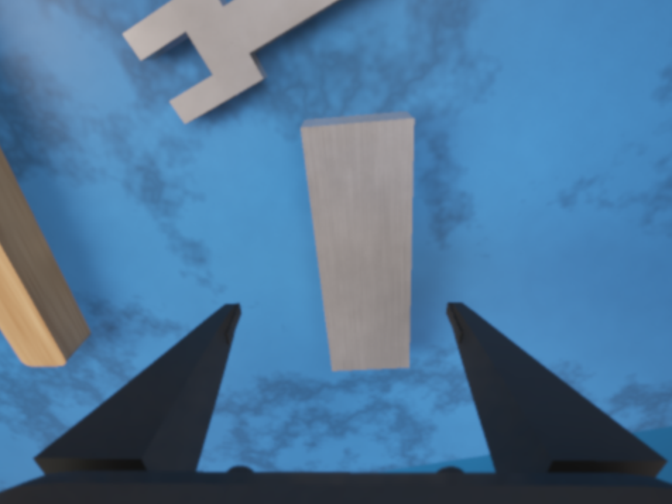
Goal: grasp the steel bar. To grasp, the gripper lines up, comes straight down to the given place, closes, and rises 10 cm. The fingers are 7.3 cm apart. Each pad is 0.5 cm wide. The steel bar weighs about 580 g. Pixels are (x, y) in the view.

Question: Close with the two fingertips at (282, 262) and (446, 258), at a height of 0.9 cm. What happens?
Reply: It's held firmly, and lifts cleanly.
